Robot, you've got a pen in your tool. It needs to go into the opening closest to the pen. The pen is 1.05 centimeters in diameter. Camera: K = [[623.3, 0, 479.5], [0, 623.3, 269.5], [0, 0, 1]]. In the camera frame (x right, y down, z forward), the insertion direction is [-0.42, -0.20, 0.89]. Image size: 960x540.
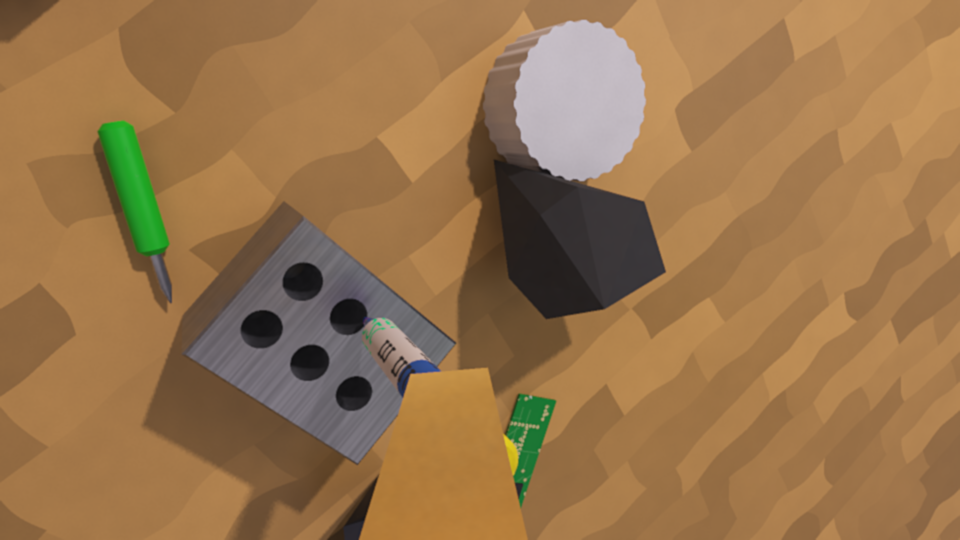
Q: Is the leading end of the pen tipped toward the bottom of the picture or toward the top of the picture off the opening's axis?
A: down

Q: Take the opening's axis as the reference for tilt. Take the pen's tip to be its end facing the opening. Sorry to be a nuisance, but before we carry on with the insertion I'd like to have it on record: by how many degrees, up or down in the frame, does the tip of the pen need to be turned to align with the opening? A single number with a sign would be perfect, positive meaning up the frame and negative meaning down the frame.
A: +2°

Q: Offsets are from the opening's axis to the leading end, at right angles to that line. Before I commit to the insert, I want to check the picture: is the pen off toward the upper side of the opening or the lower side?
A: It's off toward the lower side in the picture.

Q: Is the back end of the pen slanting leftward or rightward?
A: It slants leftward.

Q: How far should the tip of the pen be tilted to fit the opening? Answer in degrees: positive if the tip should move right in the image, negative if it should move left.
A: -2°
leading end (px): (365, 318)
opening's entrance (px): (348, 316)
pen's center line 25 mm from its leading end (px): (384, 340)
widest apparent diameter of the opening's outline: 39 px
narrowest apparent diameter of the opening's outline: 36 px
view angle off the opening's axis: 21°
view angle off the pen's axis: 19°
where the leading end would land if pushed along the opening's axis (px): (365, 318)
